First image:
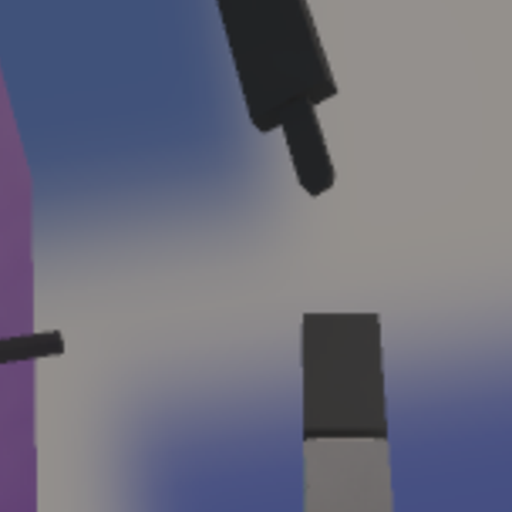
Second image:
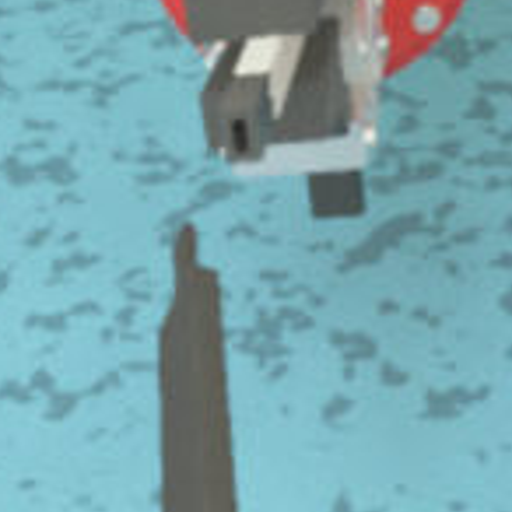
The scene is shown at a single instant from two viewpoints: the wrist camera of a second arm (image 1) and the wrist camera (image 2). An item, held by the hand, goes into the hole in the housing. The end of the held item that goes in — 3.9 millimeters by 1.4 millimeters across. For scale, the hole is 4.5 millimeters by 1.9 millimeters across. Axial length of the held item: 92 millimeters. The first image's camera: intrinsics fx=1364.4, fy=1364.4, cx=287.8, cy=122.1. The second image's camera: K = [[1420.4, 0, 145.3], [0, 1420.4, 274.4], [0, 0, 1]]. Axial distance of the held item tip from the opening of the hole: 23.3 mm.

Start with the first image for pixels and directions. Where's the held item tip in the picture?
(321, 190)

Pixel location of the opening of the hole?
(340, 329)

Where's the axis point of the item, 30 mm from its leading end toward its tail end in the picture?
(262, 4)

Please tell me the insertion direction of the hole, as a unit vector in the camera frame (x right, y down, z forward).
[0.00, 0.62, -0.78]

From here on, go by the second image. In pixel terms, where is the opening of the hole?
(240, 136)

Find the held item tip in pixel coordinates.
(183, 229)

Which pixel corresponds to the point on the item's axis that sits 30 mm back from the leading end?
(193, 423)

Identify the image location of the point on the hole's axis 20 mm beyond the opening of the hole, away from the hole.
(214, 204)

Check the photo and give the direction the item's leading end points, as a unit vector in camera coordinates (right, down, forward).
[-0.01, -0.63, 0.78]

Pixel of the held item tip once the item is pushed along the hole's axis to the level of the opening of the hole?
(217, 148)

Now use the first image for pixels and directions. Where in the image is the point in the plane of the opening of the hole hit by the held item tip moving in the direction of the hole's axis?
(325, 352)

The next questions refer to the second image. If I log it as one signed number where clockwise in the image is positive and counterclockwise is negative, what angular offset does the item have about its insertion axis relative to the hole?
30.7°

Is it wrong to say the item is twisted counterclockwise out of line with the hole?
Yes

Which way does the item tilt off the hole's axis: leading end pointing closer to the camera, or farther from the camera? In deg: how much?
Closer, 6.8°

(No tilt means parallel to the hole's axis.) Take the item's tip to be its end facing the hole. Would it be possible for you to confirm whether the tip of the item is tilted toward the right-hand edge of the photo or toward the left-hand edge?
It is tilted toward the left-hand edge.

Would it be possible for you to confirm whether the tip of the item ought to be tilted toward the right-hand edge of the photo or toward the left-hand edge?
It ought to be tilted toward the right-hand edge.

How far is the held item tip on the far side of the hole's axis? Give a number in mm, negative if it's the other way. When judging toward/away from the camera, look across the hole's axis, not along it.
2.6

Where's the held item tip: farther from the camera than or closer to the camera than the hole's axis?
Farther

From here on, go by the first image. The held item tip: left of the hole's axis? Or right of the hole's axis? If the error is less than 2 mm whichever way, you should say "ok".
ok

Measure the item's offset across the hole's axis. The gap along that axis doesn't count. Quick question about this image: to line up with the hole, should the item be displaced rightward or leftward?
It should be displaced rightward.

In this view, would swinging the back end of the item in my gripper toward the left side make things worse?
Yes

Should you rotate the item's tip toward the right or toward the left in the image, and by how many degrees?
Toward the left, 12.6°

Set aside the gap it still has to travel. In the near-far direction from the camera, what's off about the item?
It's too far from the camera.
